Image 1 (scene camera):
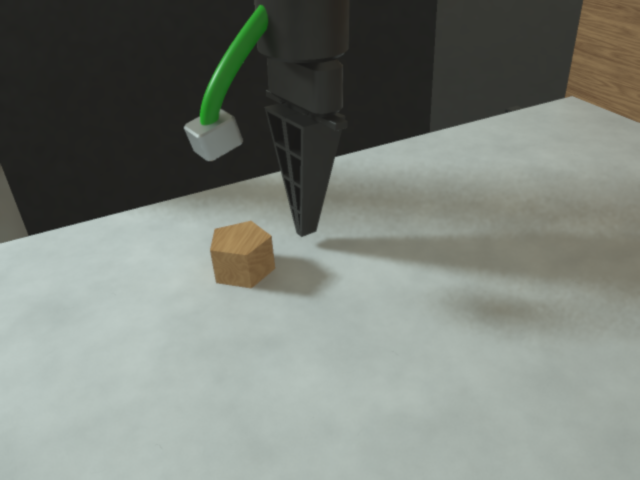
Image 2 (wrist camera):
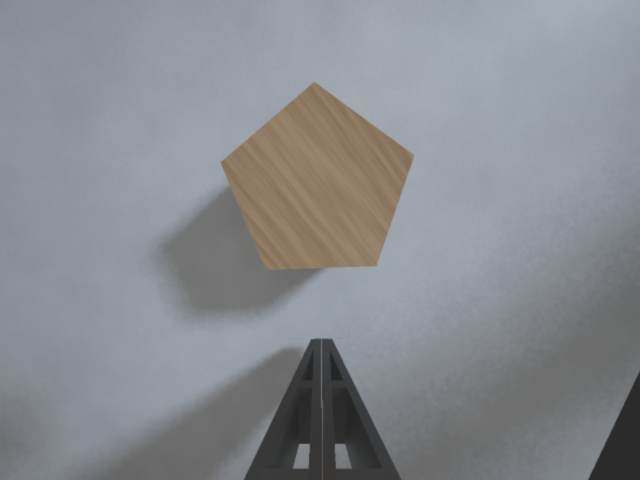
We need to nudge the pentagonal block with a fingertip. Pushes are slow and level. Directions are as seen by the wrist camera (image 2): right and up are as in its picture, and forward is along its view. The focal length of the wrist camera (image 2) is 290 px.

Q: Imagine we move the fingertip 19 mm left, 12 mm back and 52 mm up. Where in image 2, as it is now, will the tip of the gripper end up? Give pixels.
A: [269, 227]

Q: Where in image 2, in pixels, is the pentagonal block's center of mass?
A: [318, 188]

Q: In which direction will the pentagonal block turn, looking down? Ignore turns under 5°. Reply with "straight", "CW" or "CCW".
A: CW

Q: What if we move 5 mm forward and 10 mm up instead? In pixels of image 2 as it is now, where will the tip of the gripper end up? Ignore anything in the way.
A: [321, 327]

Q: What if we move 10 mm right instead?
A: [346, 356]

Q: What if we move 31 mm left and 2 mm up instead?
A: [246, 351]

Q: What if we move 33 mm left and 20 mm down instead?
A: [240, 405]
